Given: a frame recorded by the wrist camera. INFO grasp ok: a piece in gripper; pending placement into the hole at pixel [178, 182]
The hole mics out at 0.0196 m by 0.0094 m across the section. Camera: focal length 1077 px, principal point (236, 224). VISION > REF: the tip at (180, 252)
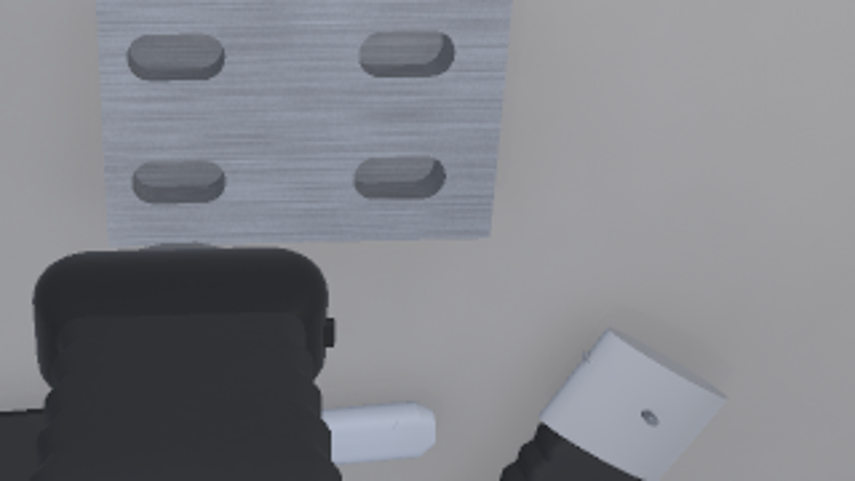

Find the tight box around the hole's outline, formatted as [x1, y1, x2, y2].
[132, 160, 225, 204]
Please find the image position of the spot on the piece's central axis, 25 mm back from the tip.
(182, 331)
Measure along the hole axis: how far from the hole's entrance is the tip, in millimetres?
66.0 mm
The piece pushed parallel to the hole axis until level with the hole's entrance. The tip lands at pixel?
(177, 124)
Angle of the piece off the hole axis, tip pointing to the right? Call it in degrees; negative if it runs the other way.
0
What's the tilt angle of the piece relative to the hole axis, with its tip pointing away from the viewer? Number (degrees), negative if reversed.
0
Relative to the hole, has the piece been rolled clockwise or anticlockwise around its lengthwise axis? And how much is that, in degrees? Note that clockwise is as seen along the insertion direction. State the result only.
0 degrees
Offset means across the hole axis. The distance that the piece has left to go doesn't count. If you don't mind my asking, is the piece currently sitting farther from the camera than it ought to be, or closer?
closer
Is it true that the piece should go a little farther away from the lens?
Yes
